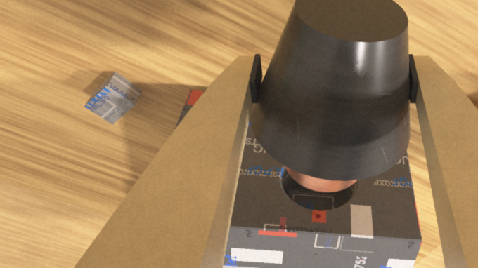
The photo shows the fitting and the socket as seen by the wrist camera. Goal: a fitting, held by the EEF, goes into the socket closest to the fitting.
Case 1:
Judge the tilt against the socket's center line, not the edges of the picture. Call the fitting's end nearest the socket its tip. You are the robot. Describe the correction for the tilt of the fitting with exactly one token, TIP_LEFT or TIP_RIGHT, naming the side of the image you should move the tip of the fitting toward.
TIP_RIGHT

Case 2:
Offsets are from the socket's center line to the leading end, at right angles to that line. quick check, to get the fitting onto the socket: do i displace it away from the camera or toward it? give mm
away from the camera, 14 mm

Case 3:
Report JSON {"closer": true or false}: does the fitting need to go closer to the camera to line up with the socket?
{"closer": false}
